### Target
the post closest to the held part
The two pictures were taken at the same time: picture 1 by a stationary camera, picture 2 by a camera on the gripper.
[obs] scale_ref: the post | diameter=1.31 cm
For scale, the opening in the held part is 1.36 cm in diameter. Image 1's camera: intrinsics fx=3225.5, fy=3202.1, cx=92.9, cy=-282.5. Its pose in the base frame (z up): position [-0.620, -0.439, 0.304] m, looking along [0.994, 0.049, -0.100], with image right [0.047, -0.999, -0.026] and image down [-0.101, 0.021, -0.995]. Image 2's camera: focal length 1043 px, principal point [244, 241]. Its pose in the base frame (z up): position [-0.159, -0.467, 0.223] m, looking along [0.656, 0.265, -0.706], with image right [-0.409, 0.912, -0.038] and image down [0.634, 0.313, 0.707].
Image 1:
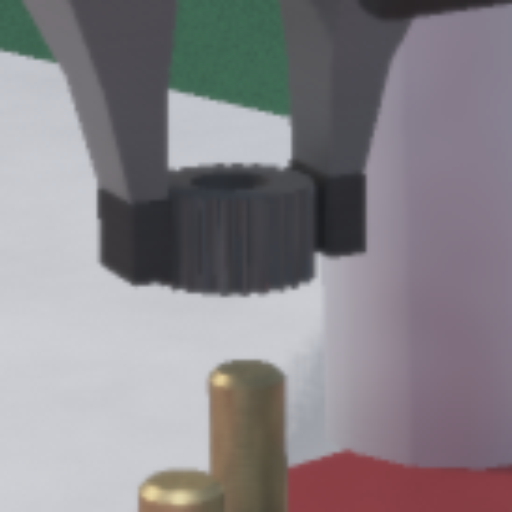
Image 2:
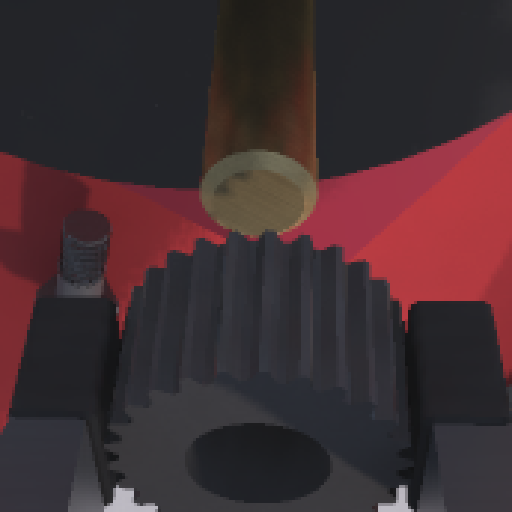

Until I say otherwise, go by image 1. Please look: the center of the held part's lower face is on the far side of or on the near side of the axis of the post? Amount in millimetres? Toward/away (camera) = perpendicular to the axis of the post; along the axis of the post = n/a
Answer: far side, 1.8 mm
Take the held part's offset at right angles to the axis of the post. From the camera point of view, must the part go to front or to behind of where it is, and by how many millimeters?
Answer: To front, 1.8 mm
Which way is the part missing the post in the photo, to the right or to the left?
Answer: It's missing it to the left.
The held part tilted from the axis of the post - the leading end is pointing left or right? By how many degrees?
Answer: 0 degrees
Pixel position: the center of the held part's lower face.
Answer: [232, 274]
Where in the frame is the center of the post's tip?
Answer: [246, 368]
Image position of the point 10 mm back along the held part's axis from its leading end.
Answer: [231, 217]
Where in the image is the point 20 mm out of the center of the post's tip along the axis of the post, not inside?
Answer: [243, 254]
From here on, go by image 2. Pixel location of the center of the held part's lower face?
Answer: [264, 327]
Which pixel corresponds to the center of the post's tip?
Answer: [258, 203]
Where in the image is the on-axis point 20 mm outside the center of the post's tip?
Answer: [252, 343]
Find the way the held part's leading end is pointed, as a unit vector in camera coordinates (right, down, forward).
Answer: [0.05, -0.72, 0.70]
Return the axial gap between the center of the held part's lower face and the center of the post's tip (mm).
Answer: 15.9 mm
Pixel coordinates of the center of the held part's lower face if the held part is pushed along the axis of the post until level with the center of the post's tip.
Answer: [267, 219]
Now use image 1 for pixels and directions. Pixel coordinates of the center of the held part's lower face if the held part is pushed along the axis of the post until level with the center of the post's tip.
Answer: [234, 365]
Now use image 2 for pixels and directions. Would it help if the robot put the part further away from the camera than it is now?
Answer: No
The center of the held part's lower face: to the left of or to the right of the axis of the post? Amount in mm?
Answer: right, 1.1 mm
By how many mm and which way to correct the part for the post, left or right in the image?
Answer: 1.1 mm left
